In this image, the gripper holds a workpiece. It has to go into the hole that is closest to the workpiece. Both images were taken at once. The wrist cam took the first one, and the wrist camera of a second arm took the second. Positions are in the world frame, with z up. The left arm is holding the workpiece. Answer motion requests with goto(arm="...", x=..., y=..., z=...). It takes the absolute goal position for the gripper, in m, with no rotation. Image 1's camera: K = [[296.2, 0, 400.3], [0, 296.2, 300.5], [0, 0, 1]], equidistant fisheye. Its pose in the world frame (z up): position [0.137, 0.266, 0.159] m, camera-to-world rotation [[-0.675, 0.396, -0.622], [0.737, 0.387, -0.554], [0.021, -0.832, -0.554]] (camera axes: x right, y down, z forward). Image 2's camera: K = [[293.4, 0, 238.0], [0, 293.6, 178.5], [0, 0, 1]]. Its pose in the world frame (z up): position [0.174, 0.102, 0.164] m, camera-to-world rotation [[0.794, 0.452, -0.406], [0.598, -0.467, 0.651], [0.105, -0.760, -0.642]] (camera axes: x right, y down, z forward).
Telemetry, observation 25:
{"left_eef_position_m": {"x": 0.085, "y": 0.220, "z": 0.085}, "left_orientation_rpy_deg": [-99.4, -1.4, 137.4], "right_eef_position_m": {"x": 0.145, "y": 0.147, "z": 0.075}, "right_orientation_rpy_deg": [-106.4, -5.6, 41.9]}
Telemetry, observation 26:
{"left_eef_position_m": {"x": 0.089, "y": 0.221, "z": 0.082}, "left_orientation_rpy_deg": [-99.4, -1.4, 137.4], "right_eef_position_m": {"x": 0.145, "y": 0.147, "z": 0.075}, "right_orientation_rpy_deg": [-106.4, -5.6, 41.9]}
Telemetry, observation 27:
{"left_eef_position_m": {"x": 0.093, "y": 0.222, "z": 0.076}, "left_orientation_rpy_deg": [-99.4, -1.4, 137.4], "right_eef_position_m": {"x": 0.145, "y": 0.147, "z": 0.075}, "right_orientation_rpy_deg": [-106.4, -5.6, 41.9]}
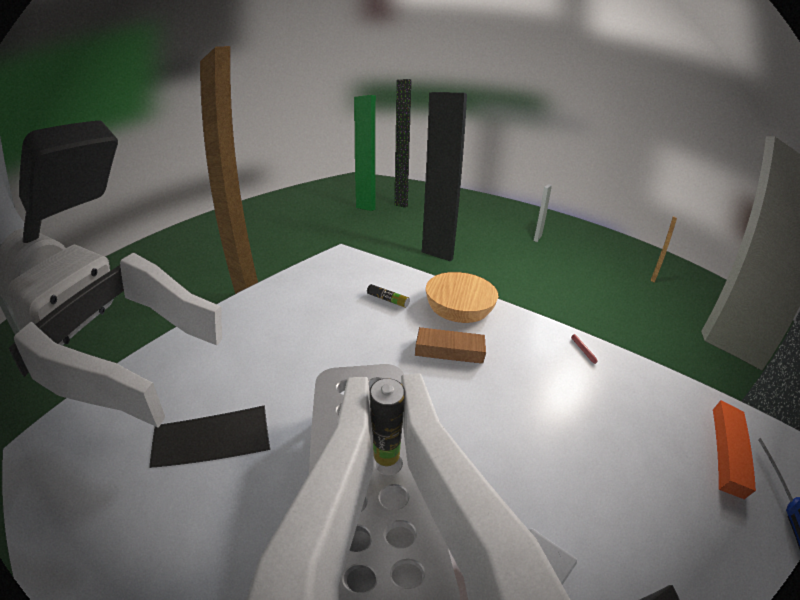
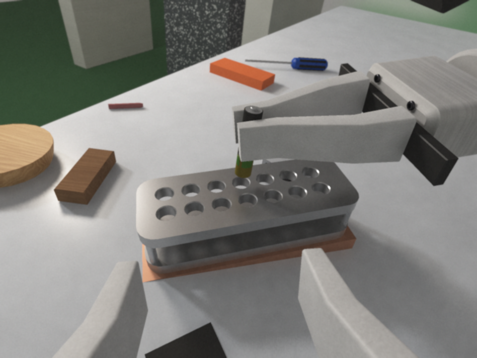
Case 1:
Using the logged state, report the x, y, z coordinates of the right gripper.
{"x": 0.145, "y": 0.147, "z": 0.075}
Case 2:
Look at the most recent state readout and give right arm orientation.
[-106.4, -5.6, 41.9]
